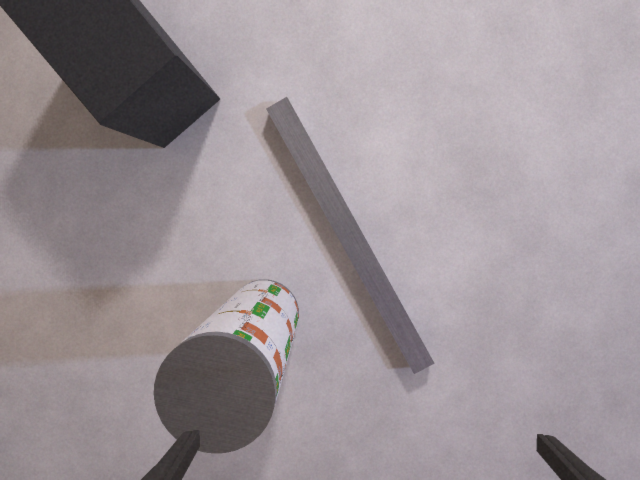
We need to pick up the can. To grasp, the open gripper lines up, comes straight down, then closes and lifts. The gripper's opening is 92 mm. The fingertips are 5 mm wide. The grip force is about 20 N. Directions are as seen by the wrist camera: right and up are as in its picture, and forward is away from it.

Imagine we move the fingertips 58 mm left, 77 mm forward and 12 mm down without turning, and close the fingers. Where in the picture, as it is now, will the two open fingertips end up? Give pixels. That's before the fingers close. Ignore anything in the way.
(125, 382) and (321, 384)

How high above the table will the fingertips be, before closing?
120 mm

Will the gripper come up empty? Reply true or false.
false

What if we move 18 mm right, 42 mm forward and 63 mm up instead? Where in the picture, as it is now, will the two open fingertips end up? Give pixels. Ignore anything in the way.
(279, 219) and (522, 218)

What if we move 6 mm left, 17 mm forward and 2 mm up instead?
(196, 405) and (487, 408)
